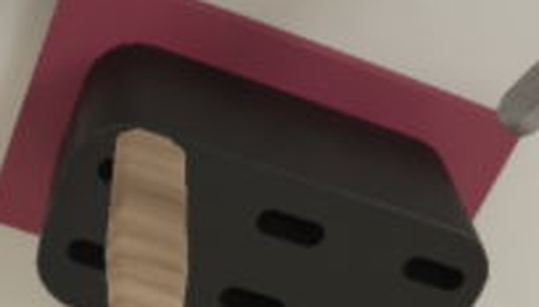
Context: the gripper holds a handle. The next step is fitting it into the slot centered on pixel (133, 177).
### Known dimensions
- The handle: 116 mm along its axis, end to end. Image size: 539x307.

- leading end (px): (151, 139)
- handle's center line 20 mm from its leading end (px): (149, 195)
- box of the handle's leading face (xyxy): [131, 128, 170, 149]
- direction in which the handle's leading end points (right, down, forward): [-0.01, -0.46, 0.89]
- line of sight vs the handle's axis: 27 degrees
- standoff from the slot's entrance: 2 mm
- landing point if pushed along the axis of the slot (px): (151, 135)
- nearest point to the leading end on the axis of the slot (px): (133, 182)
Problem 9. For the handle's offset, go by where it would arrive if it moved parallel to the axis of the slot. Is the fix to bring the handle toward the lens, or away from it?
Away from the lens, 9 mm.
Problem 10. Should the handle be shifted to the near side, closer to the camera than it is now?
No
